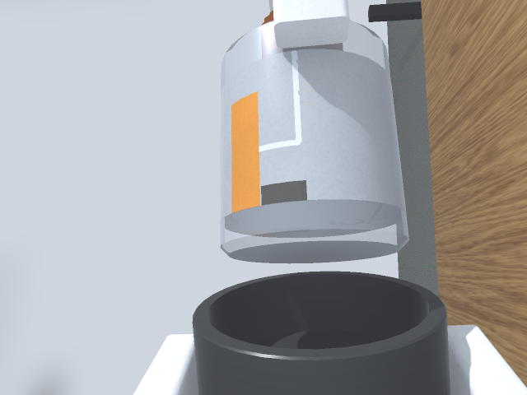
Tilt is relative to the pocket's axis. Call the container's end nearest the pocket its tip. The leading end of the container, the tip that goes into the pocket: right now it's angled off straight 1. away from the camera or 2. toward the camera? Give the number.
2
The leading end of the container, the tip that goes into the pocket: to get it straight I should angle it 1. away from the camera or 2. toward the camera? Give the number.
1
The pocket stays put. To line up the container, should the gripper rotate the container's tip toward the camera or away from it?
Rotate the tip 20° away from the camera.
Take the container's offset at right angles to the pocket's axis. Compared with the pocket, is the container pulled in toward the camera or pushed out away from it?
Pushed out
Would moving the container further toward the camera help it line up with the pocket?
Yes
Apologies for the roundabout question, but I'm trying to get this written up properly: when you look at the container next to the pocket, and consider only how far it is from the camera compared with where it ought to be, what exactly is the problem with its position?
It's too far from the camera
